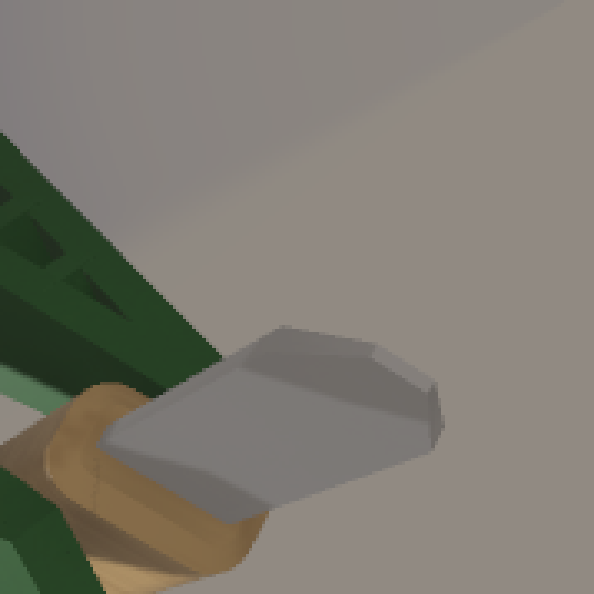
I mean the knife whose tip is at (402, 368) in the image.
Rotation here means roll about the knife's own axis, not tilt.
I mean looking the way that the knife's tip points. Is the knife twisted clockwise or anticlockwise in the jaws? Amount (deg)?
23 degrees clockwise
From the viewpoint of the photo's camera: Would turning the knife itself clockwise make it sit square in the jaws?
Yes
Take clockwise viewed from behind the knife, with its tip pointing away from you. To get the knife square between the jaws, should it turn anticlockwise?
Yes
